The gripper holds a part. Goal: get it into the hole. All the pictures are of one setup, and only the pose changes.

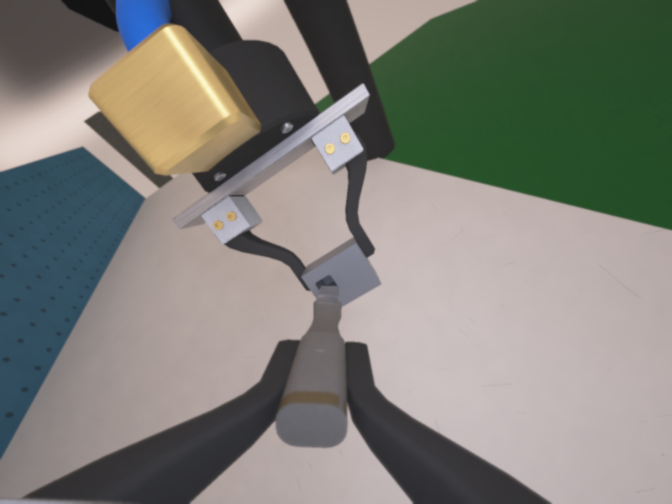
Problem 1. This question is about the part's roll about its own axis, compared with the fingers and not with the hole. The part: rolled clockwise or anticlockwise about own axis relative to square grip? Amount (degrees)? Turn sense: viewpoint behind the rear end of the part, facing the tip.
0 deg
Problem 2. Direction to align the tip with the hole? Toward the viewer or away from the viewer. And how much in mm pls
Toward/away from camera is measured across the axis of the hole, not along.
toward, 0.6 mm
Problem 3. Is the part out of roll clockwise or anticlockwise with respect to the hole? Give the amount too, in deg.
clockwise, 34 deg

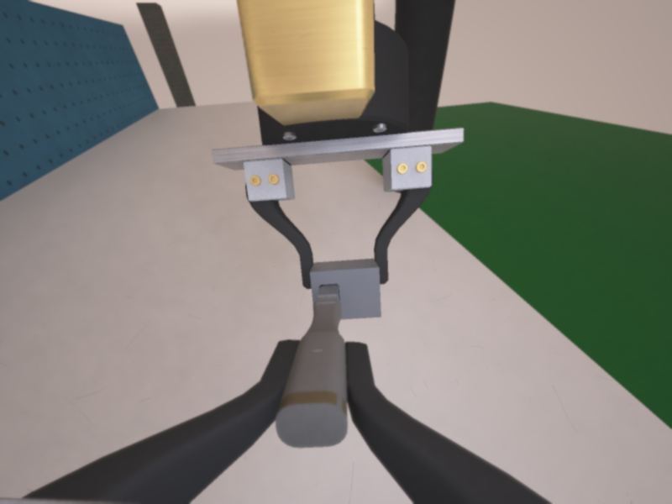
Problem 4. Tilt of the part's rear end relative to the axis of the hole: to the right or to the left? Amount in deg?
0 deg
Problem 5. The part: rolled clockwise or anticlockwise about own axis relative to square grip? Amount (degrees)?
anticlockwise, 6 deg
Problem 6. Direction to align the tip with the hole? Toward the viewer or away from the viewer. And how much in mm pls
toward, 0.2 mm
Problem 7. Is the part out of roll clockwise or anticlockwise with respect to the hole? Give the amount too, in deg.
0 deg

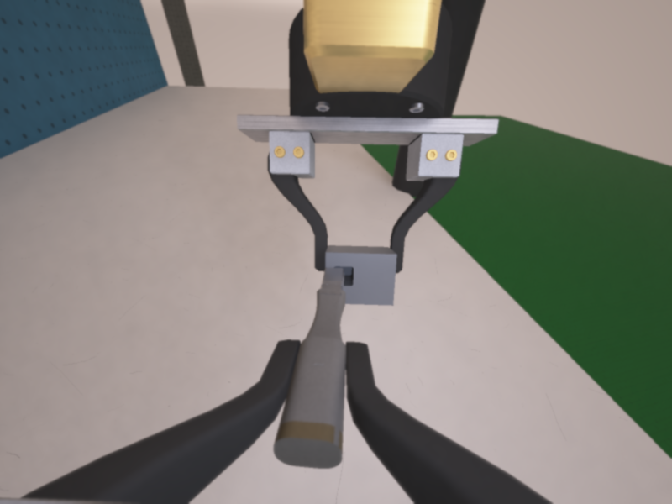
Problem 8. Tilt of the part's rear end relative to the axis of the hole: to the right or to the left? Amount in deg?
left, 2 deg
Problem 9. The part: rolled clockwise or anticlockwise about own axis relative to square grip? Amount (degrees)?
0 deg
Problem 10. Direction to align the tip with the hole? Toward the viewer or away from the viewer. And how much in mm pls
away, 0.4 mm
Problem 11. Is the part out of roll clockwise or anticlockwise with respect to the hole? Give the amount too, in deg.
0 deg

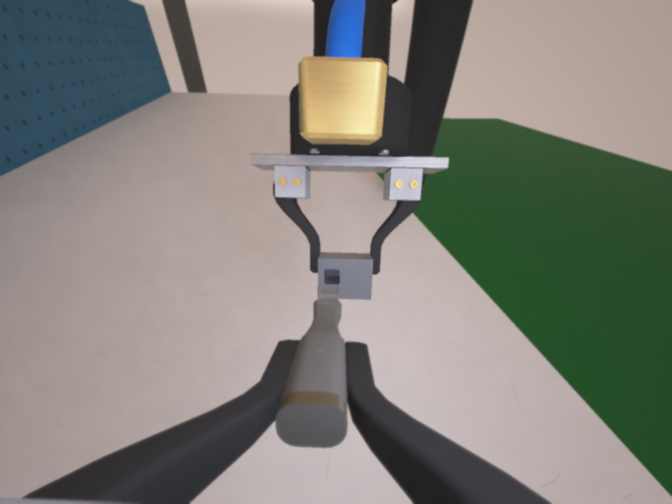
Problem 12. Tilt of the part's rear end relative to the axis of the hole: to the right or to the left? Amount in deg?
0 deg
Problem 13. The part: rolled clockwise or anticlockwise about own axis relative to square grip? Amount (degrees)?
0 deg
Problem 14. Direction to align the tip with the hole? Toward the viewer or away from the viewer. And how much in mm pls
0.0 mm
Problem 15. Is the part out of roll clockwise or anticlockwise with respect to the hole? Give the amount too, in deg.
0 deg

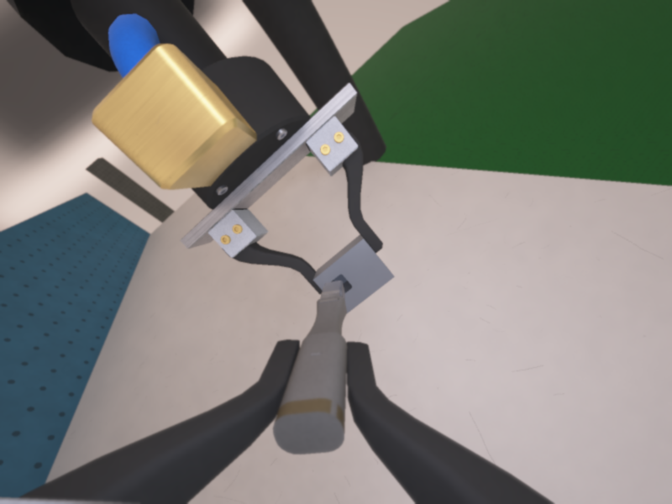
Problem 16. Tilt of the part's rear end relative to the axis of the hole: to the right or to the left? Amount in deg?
left, 2 deg
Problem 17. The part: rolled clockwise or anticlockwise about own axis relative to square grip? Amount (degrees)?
anticlockwise, 12 deg
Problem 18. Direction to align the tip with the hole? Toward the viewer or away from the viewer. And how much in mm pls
away, 0.6 mm
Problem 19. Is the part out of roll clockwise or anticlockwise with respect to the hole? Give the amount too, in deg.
clockwise, 29 deg

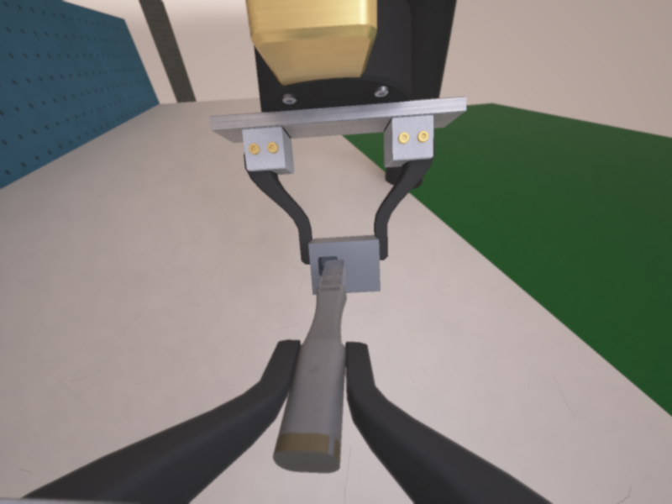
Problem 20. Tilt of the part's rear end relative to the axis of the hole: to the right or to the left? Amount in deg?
left, 4 deg
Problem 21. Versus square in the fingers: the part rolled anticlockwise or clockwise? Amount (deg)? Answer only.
anticlockwise, 9 deg
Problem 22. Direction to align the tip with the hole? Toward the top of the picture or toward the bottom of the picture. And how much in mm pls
down, 0.3 mm
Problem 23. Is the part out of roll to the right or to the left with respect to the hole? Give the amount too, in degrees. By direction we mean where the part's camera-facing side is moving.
left, 4 deg

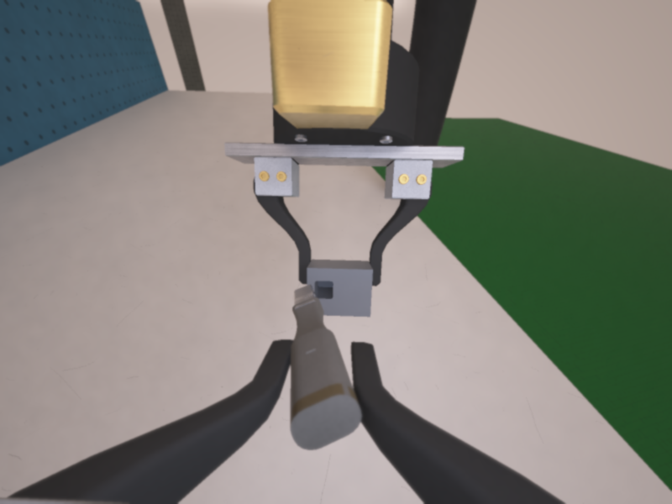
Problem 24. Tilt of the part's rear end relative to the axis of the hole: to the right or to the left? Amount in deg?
right, 11 deg
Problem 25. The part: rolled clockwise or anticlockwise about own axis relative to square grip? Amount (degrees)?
anticlockwise, 21 deg
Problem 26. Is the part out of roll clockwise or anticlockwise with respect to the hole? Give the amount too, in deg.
anticlockwise, 21 deg

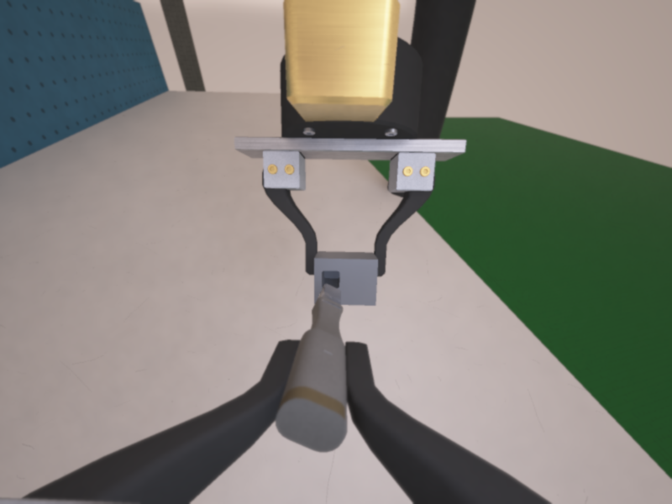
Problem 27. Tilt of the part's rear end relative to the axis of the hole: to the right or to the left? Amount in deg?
0 deg
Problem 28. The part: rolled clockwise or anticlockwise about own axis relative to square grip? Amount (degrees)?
clockwise, 25 deg
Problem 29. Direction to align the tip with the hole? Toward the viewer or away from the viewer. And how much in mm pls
toward, 3.7 mm
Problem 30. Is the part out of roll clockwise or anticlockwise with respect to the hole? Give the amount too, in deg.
clockwise, 25 deg
